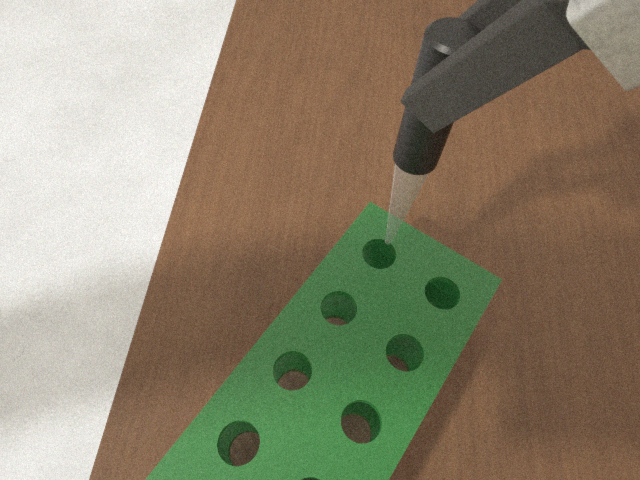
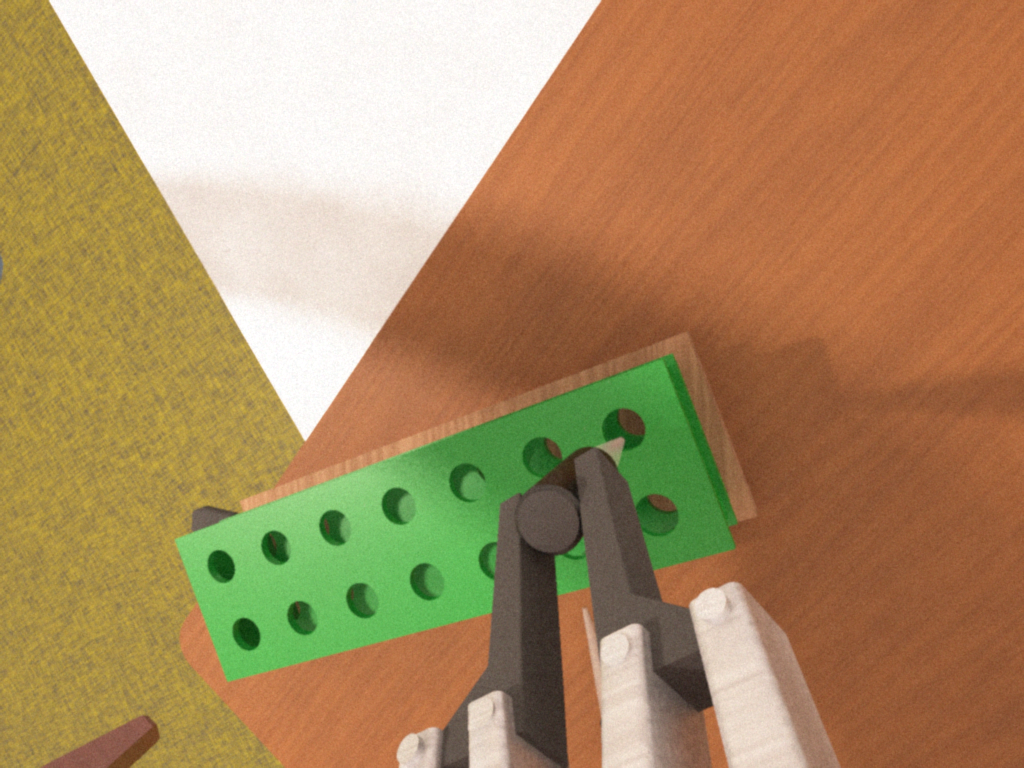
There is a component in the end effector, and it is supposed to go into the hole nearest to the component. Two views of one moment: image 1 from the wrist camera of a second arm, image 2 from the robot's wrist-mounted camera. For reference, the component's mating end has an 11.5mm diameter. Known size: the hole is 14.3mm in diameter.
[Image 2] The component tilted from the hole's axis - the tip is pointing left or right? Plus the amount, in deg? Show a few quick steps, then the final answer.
Tip at (620, 441)
50 mm back along its center line: (589, 475)
If it were straight, that would be at (584, 478)
The difference has a component of 5.8 px right
At about 4.04 px/mm, that's 5.8 / 4.04 = 1.4 mm
Its rear end leans asin(1.4 / 50) = 2° that way, so its tip points left
=> 2 deg left
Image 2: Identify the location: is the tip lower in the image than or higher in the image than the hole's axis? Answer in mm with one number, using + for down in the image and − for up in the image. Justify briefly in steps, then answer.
Tip at (620, 441), hole at (623, 429)
Gap along the axis ≈ 11.1 mm
Pushed straight in, it lands at (626, 434)
Its miss has a component of 4.7 px down in the image
Scale that way ≈ 3.02 px/mm
Offset = 4.7 / 3.02 = 1.6 mm
=> +1.6
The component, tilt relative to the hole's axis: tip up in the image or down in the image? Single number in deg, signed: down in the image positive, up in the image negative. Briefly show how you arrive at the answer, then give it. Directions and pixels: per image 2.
Tip at (620, 441)
50 mm back along its center line: (589, 475)
If it were straight, that would be at (584, 478)
The difference has a component of 4.2 px up in the image
At about 4.02 px/mm, that's 4.2 / 4.02 = 1.0 mm
Its rear end leans asin(1.0 / 50) = 1° that way, so its tip points down in the image
=> +1
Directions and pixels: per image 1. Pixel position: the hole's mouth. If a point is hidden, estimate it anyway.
(379, 253)
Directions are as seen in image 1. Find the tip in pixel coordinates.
(387, 241)
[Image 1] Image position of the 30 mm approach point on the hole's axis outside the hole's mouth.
(391, 214)
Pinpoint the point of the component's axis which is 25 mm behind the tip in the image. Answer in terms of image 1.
(400, 204)
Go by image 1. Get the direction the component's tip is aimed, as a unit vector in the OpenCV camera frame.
[-0.05, 0.52, 0.85]
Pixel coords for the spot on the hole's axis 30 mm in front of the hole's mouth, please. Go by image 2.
(605, 447)
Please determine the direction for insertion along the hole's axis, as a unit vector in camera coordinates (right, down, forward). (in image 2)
[0.33, -0.11, 0.94]
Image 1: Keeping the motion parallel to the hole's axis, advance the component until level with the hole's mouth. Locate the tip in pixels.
(383, 255)
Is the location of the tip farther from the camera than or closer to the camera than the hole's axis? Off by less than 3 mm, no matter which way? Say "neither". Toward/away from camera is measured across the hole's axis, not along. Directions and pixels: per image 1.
neither
